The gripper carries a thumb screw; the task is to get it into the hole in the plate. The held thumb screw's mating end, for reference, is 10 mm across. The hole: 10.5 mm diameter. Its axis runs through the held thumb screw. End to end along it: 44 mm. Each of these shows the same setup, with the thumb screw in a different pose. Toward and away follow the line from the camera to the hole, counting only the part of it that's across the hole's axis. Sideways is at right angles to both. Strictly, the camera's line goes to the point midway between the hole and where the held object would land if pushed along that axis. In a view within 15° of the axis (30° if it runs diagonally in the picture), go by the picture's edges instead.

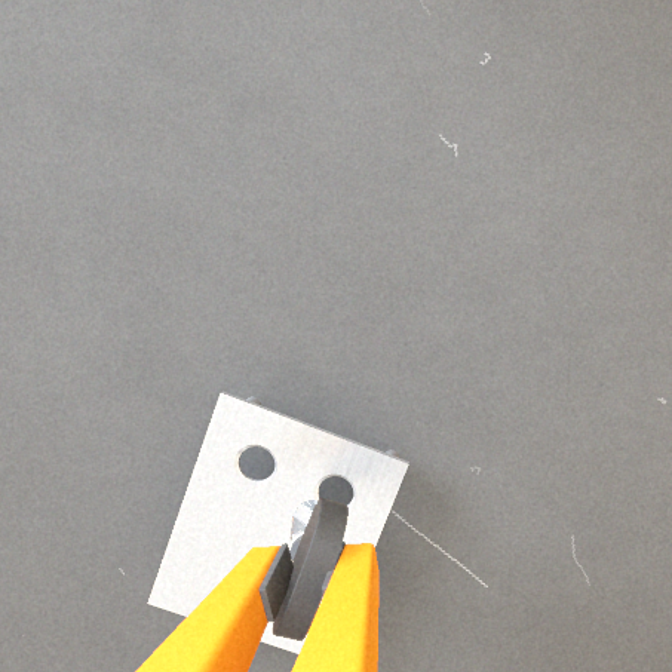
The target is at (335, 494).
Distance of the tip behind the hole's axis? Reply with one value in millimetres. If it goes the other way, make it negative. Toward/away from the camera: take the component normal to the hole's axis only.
2
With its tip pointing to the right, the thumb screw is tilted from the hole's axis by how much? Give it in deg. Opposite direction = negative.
-9.7

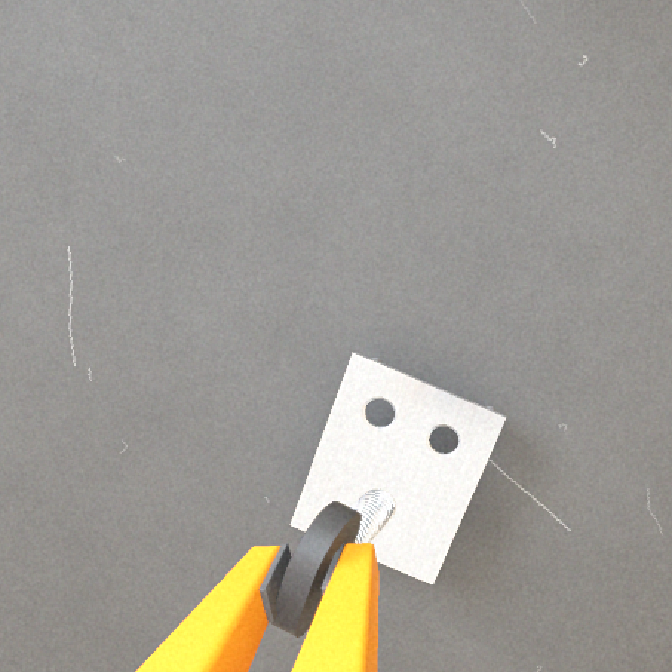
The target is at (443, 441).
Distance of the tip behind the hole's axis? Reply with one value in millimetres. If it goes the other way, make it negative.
5
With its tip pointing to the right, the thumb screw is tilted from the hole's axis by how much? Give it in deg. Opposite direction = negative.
6.3

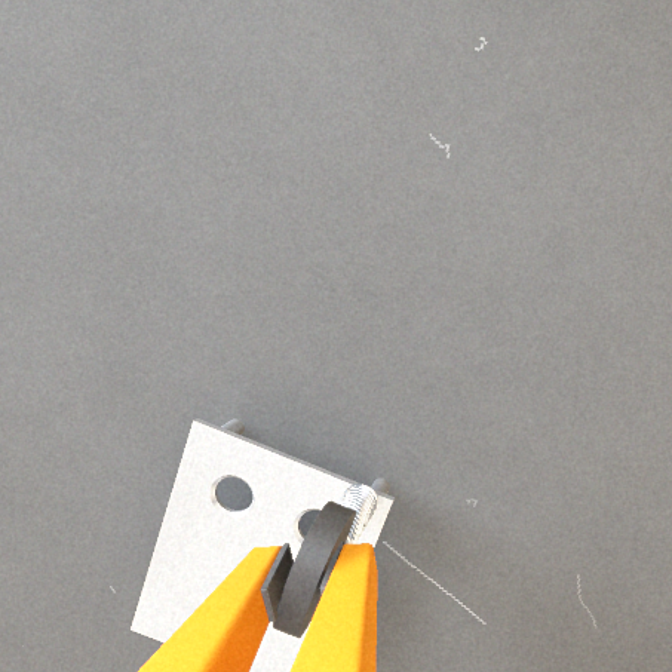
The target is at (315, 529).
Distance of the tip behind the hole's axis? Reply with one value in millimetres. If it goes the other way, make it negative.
-15
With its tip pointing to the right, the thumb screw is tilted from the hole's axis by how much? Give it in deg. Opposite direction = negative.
0.5

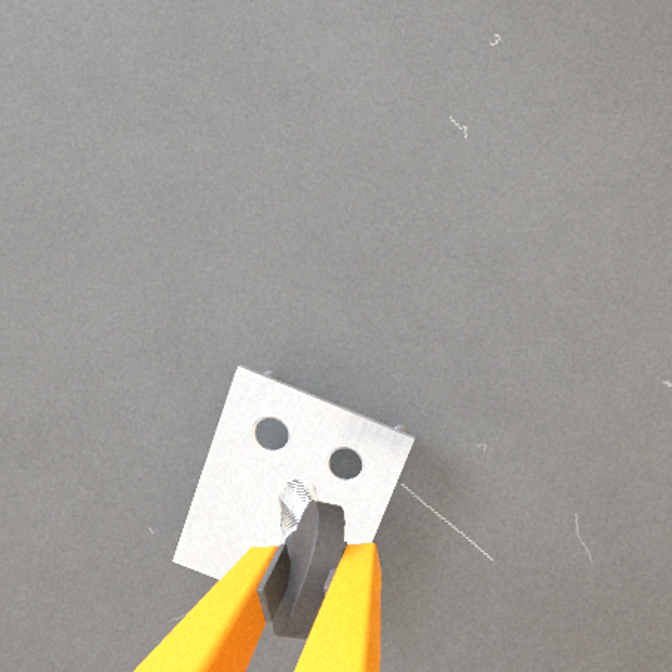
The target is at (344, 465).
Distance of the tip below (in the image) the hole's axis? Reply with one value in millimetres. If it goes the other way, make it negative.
-2
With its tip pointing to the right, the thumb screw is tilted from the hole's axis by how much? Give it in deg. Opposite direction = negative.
-21.4

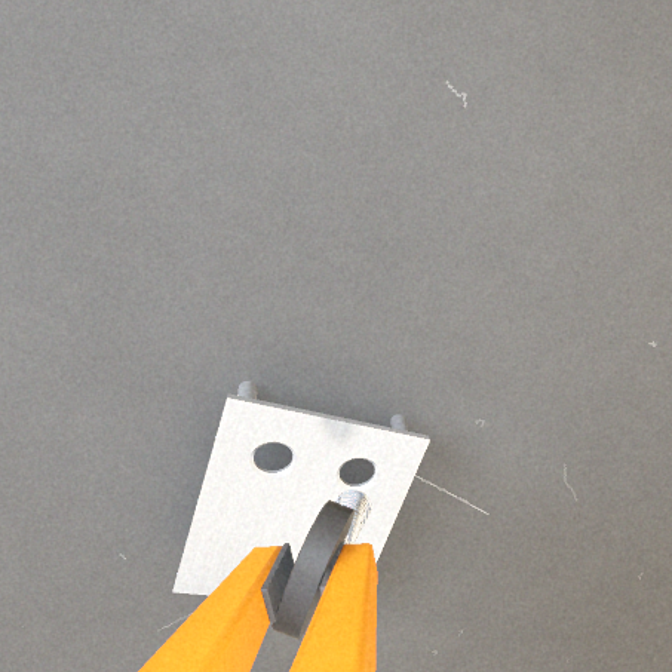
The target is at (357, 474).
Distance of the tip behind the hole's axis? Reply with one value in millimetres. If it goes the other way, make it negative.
-3
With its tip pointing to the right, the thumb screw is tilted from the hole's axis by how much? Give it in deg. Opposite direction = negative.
16.8

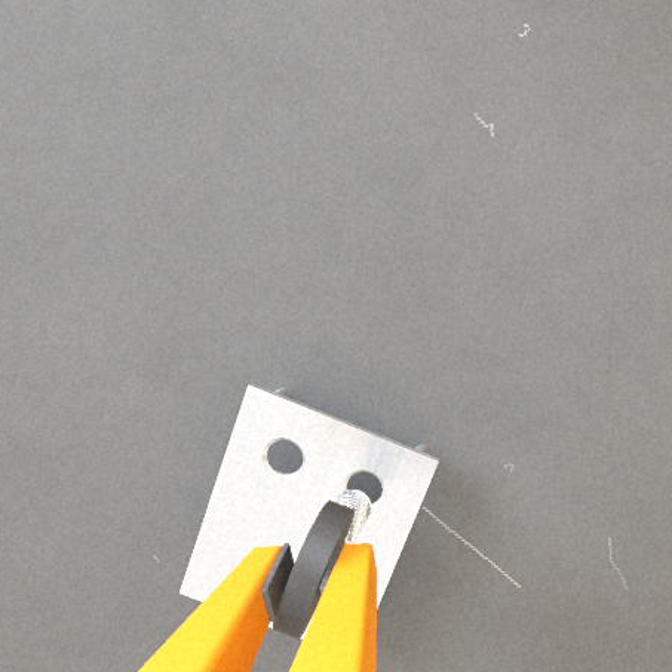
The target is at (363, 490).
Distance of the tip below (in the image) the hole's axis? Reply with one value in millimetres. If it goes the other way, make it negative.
0
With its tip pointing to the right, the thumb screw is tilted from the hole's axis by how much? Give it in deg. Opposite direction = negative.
0.0

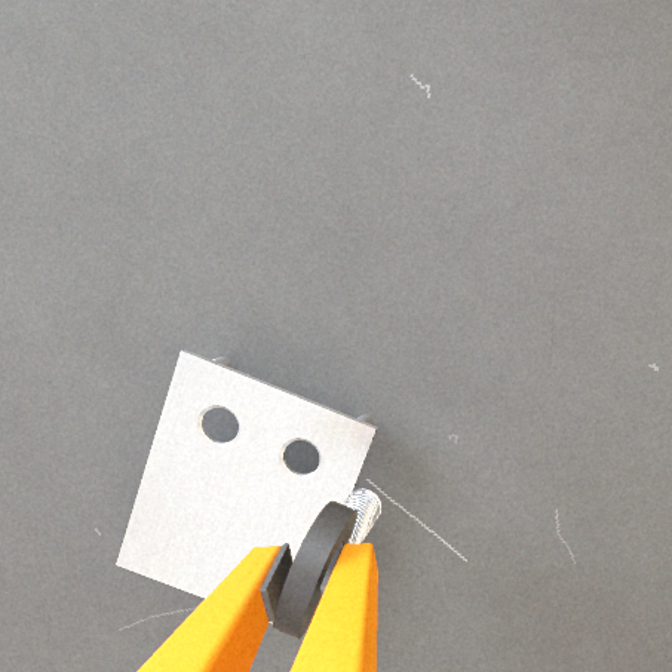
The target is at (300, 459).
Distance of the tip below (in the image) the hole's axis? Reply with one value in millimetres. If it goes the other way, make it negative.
9
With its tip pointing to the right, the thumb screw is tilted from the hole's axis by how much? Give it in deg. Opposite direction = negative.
4.3
